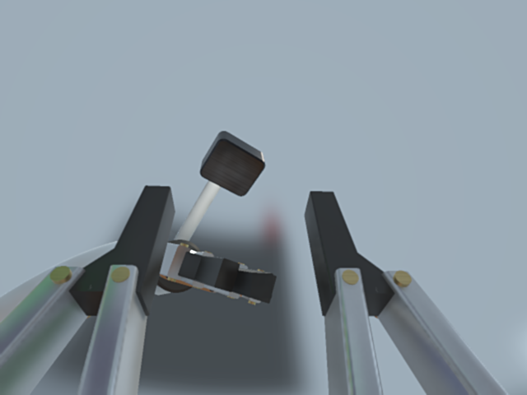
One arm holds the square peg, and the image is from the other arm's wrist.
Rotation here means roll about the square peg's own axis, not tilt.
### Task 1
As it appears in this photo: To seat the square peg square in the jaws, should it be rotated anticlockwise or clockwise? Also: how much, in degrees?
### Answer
clockwise, 14°
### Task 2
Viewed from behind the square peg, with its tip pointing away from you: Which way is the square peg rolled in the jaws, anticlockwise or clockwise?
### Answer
clockwise
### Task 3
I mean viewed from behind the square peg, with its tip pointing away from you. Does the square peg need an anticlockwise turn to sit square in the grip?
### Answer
yes
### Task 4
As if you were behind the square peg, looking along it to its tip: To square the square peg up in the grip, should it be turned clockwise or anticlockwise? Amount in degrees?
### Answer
anticlockwise, 14°
